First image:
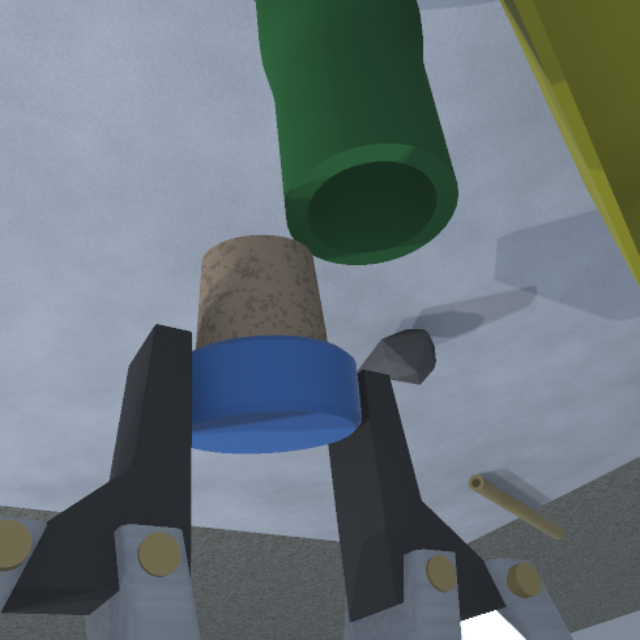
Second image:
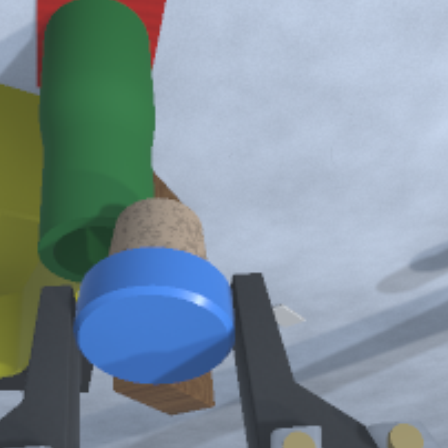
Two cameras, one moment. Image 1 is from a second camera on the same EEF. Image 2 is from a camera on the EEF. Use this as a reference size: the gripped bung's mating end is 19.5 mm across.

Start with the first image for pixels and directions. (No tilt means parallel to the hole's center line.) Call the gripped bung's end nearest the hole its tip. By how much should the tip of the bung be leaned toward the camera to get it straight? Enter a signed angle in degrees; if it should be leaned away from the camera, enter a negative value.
-11°

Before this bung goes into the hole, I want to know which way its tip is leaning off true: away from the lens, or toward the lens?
Toward the lens
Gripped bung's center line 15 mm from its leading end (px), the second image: (156, 288)
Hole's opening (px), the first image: (371, 210)
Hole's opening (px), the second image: (98, 253)
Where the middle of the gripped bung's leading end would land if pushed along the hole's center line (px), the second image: (157, 213)
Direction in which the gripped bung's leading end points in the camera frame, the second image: [0.01, -0.74, 0.67]
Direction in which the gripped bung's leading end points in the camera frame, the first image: [-0.06, -0.94, 0.34]
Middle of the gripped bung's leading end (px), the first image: (257, 262)
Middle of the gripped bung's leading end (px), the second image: (159, 231)
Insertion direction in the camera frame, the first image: [-0.07, -0.85, 0.52]

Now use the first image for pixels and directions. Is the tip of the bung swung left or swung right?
It's swung right.

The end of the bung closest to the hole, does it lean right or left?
It leans right.
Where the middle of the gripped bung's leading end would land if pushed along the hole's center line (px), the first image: (256, 239)
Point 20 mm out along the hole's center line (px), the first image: (391, 317)
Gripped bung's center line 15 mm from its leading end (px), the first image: (262, 353)

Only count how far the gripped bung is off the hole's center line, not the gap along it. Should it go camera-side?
Yes.

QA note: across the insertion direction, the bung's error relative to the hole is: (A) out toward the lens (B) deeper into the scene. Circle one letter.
B

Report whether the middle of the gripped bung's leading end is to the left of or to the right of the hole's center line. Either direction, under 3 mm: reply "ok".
Left

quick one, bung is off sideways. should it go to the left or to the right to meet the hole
to the right

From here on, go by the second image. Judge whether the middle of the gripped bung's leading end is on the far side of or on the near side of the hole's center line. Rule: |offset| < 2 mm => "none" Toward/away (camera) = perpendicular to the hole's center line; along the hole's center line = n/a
Near side

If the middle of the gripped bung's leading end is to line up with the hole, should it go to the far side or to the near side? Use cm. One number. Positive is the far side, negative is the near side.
1.4
